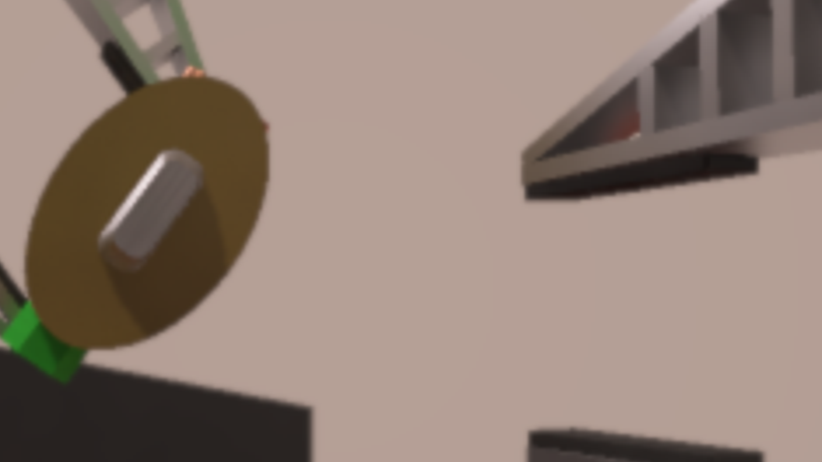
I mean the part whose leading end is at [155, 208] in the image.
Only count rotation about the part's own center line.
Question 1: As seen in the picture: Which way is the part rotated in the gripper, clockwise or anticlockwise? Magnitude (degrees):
Anticlockwise, 19°
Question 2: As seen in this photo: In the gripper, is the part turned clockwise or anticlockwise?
Anticlockwise
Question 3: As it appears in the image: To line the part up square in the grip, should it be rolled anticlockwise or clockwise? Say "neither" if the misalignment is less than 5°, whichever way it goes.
Clockwise
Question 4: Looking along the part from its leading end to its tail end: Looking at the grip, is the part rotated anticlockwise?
Yes
